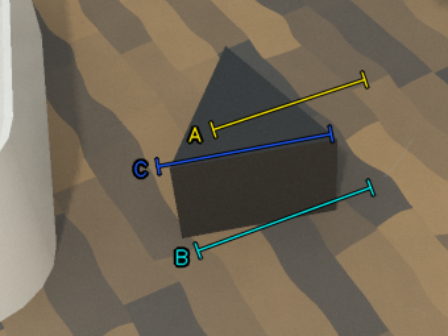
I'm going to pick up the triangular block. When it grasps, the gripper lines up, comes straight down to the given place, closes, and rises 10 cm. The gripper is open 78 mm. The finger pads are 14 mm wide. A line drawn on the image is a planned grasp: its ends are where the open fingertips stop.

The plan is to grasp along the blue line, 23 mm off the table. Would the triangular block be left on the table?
No.
